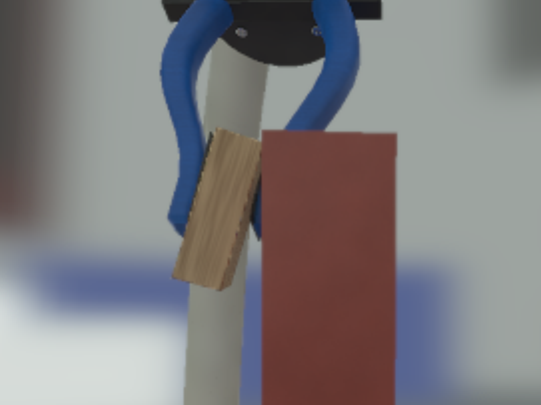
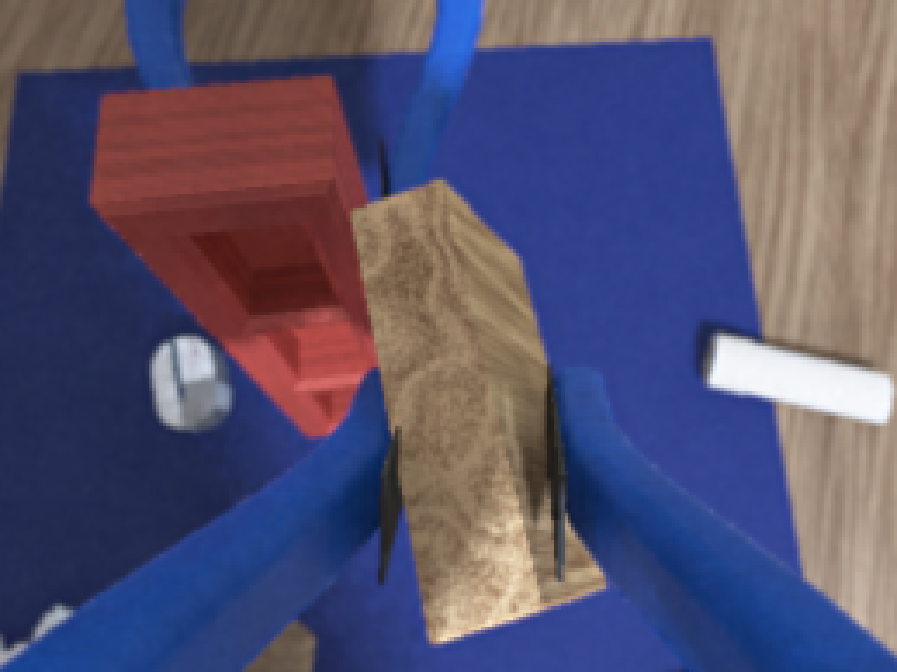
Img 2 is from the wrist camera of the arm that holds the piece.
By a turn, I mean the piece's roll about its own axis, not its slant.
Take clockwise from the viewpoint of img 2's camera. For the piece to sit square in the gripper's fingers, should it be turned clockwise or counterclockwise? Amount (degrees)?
16 deg clockwise
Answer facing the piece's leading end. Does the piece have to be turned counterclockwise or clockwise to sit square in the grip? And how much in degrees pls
16 deg counterclockwise
